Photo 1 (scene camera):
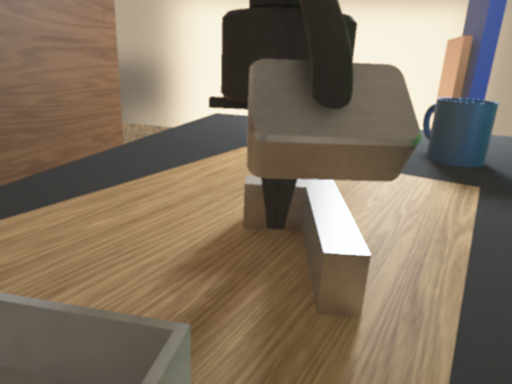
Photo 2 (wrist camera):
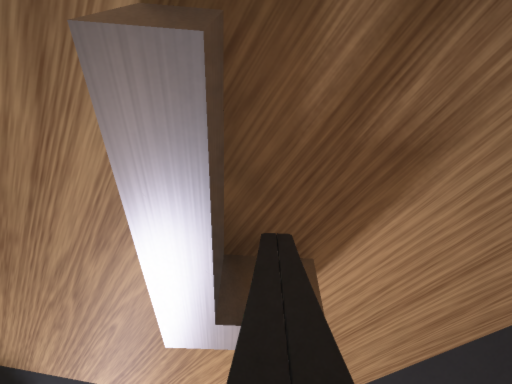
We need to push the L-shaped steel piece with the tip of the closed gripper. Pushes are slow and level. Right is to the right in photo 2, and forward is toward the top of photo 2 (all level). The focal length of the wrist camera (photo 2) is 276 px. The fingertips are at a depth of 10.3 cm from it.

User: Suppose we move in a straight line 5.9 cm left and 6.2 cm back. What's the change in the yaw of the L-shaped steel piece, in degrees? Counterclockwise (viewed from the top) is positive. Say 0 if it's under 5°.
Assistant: -30
